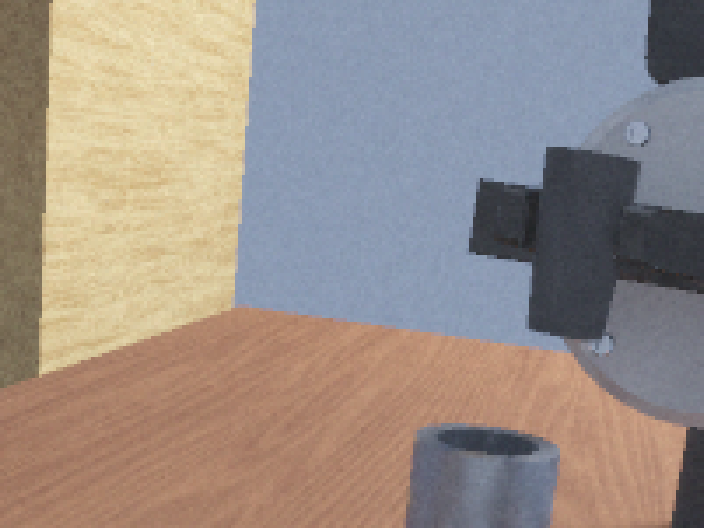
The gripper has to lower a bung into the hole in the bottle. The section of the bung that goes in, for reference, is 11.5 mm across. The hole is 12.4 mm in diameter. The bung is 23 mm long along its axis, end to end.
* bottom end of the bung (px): (564, 334)
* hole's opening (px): (488, 441)
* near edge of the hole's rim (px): (485, 453)
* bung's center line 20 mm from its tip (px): (590, 177)
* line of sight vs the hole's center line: 77 degrees
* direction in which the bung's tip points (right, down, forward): [-0.16, 0.97, 0.18]
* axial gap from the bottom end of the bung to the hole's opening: 11.7 mm
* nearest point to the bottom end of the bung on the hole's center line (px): (500, 344)
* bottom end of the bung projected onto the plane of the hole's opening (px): (552, 422)
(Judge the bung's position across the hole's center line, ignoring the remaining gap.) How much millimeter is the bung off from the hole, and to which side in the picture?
7.6 mm to the right
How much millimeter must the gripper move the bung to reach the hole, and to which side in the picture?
7.6 mm to the left
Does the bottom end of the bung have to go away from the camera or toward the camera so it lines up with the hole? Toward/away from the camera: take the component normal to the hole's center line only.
toward
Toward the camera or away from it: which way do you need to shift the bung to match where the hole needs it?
Toward
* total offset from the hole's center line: 17.7 mm
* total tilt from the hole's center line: 4 degrees
